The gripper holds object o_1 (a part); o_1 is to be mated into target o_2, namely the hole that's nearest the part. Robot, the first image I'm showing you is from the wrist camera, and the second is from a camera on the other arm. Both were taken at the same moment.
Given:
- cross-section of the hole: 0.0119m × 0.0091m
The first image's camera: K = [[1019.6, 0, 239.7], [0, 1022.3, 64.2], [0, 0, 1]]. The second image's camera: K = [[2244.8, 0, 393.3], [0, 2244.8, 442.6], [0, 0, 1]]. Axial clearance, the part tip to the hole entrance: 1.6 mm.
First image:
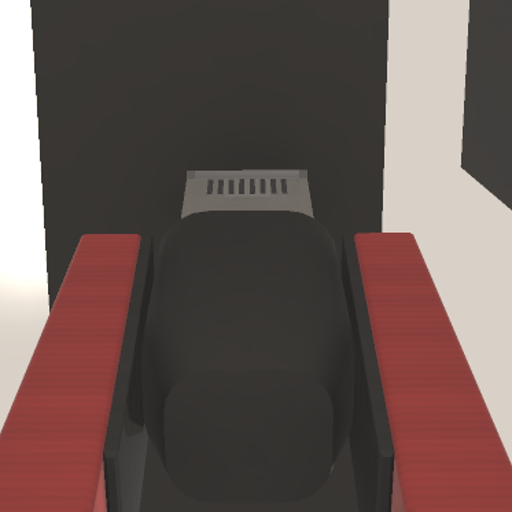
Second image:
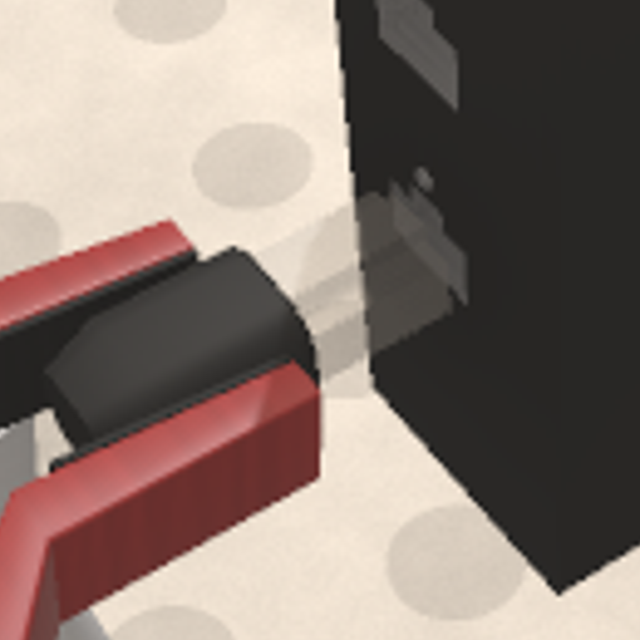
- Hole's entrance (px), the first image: (247, 202)
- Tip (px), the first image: (247, 209)
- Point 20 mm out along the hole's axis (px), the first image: (247, 301)
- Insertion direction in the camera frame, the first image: [0.00, -0.26, 0.96]
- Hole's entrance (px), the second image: (428, 241)
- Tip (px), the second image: (414, 249)
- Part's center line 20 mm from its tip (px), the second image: (231, 348)
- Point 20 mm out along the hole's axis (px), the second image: (246, 340)
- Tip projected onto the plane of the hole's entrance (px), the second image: (428, 241)
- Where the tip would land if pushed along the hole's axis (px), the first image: (247, 202)
